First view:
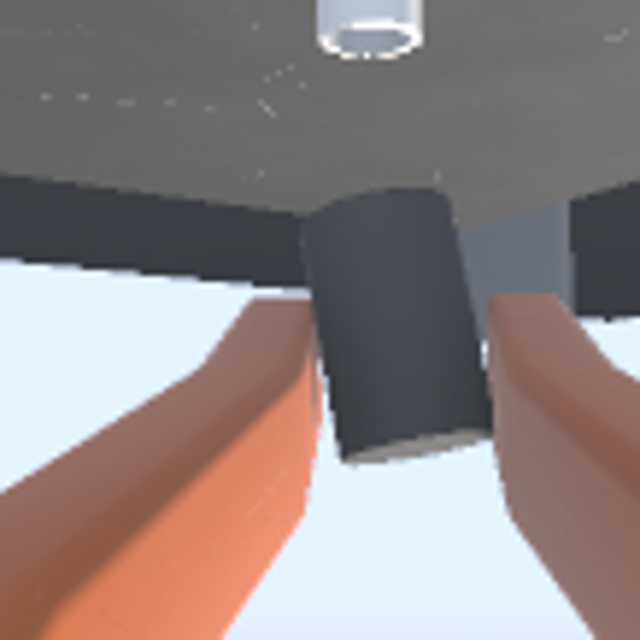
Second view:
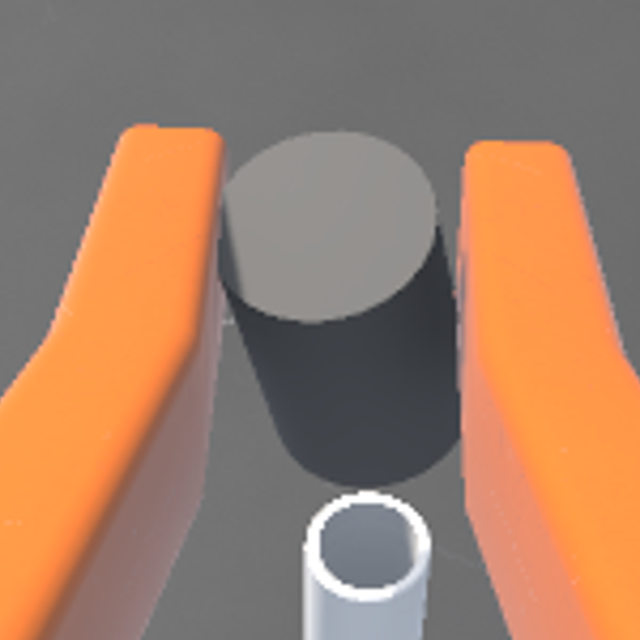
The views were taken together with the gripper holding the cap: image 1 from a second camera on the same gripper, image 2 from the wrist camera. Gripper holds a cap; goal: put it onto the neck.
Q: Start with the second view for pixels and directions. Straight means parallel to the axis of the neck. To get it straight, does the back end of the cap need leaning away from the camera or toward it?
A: Away from the camera
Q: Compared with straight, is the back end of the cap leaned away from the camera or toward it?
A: Toward the camera
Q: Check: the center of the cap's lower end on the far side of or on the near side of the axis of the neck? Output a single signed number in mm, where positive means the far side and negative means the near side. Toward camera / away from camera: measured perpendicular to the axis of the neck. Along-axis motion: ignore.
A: 3.3
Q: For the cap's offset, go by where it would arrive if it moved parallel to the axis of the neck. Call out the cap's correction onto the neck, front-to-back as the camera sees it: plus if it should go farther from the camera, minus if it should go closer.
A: -3.3 mm
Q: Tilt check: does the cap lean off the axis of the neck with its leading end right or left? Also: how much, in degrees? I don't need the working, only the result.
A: Right, 9.9°
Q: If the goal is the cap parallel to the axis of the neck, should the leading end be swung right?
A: No
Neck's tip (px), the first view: (369, 40)
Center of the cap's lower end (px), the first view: (374, 213)
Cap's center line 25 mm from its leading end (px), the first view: (415, 428)
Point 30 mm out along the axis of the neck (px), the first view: (372, 298)
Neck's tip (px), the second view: (368, 545)
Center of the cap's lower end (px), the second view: (373, 400)
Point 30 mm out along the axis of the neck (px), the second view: (379, 363)
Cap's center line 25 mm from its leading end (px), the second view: (327, 240)
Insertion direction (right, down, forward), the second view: [-0.07, 0.56, 0.83]
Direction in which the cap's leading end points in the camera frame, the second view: [0.10, 0.50, 0.86]
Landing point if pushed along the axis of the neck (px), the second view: (366, 515)
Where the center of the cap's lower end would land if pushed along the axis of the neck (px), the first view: (372, 50)
